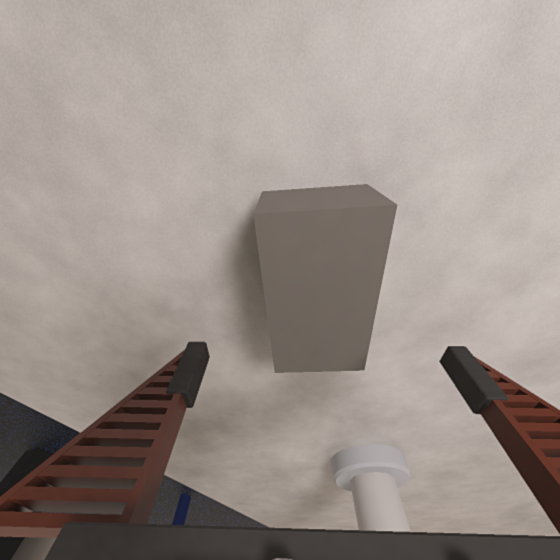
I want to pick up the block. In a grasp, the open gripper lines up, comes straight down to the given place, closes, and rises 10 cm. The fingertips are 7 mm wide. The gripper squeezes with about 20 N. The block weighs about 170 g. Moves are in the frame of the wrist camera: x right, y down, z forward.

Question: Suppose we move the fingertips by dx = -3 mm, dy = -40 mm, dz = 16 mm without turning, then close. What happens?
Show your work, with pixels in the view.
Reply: Open fingertips: [211, 259] and [413, 261]
Their height above the table: 23 mm
Way in: clear.
The fingers overlap it by 14 mm from their tips.
Width at the pads: 53 mm
Once gripped, the pads press on it about 5° from head-on.
Weight: about 170 g
Center of mass: [316, 287], 19 mm horizontally from the middle of where it's gripped
The pads can hold that.
Answer: It's held firmly, and lifts cleanly.

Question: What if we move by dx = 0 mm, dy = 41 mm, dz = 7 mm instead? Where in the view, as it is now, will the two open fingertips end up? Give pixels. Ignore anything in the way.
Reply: [213, 435] and [431, 440]

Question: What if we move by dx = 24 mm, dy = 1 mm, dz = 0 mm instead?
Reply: [264, 352] and [499, 356]

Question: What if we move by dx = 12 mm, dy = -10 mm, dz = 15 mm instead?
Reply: [242, 319] and [445, 322]

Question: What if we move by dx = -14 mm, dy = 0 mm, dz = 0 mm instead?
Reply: [176, 349] and [409, 353]
